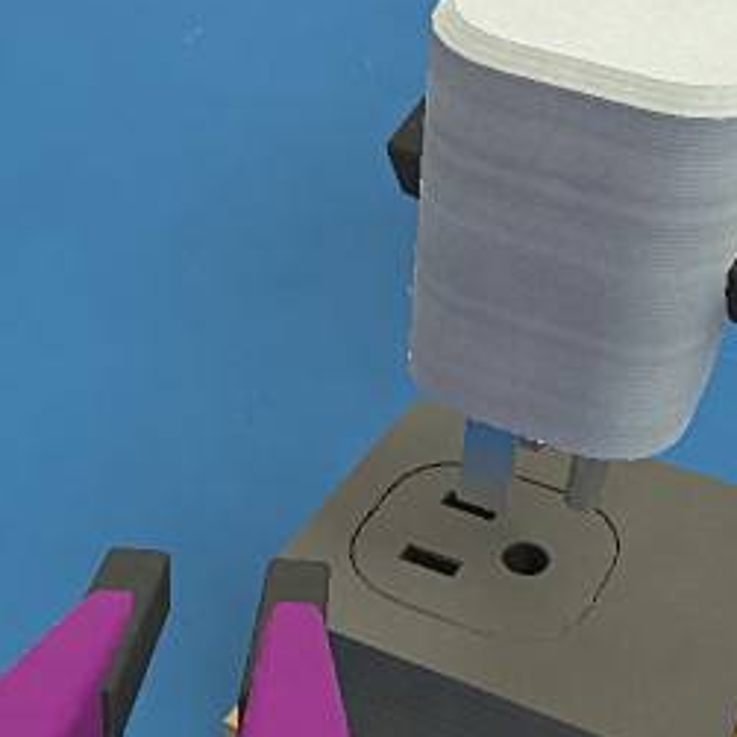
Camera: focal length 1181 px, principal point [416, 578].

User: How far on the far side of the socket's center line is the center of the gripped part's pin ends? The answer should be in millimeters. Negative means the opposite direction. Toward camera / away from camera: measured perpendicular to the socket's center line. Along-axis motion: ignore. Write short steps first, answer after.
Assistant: Leading end at [537, 486], socket at [485, 544]
Gap along the axis ≈ 11.2 mm
Pushed straight in, it lands at [529, 551]
Its miss has a component of 2.4 px nearer to the camera
Scale that way ≈ 5.02 px/mm
Offset = 2.4 / 5.02 = 0.5 mm
Final answer: -0.5
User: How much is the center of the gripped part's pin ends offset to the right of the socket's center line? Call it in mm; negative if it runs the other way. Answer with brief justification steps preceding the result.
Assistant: Leading end at [537, 486], socket at [485, 544]
Gap along the axis ≈ 11.2 mm
Pushed straight in, it lands at [529, 551]
Its miss has a component of 44.5 px to the right
Scale that way ≈ 7.48 px/mm
Offset = 44.5 / 7.48 = 5.9 mm
Final answer: 5.9
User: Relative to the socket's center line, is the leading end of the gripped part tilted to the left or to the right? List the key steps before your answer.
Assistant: Leading end at [537, 486]
50 mm back along its center line: [609, 112]
If it were straight, that would be at [589, 91]
The difference has a component of 21.9 px to the right
At about 10.43 px/mm, that's 21.9 / 10.43 = 2.1 mm
Its tail end leans asin(2.1 / 50) = 2° that way, so its leading end points to the left
Final answer: Left
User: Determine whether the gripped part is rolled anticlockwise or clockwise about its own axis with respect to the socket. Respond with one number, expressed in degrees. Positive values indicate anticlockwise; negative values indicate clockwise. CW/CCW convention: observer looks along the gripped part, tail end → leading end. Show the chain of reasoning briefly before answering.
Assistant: Across its leading end, its midline runs from [478, 466] to [598, 507]
Matched to the socket, that would run from [479, 464] to [597, 509]
So it's rolled about 3° anticlockwise
Final answer: 3
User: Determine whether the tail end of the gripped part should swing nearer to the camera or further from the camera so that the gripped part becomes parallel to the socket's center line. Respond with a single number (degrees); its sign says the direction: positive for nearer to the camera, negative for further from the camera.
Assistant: -5
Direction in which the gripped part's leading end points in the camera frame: [-0.06, 0.65, 0.75]
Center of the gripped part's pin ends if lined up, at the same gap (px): [491, 479]
